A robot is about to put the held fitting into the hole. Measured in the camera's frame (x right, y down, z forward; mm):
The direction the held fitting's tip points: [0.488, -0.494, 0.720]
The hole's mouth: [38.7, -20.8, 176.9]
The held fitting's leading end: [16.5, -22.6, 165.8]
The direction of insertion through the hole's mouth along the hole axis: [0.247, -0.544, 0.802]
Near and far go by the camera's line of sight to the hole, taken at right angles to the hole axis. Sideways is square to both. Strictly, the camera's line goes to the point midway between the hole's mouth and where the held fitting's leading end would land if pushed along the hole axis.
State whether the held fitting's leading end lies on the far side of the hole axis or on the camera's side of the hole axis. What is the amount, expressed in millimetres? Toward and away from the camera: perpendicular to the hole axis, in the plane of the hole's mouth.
camera's side, 5 mm
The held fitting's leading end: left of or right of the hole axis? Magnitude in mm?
left, 20 mm
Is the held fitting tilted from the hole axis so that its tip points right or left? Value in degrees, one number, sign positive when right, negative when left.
15
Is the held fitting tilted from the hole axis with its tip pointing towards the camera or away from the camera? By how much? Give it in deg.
towards, 2 deg
